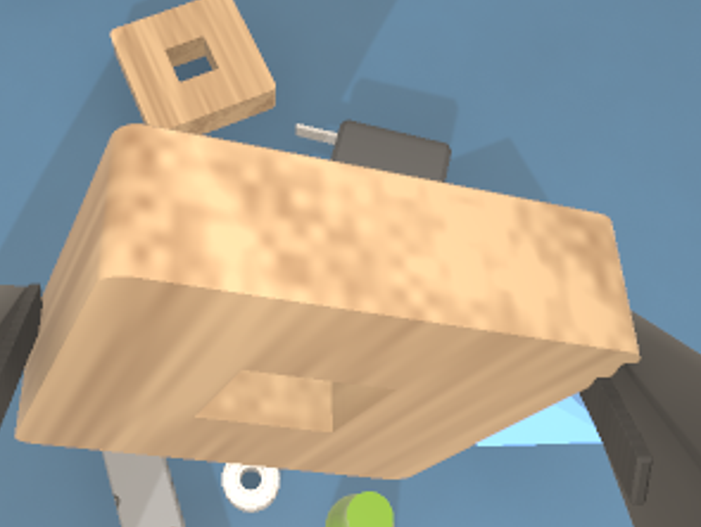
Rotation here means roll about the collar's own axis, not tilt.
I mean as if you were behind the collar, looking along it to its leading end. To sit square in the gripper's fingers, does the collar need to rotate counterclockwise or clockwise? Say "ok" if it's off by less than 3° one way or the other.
counterclockwise

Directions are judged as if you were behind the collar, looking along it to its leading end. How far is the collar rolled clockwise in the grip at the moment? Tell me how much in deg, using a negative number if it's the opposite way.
20

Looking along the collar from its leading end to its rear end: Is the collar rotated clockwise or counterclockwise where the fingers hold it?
counterclockwise
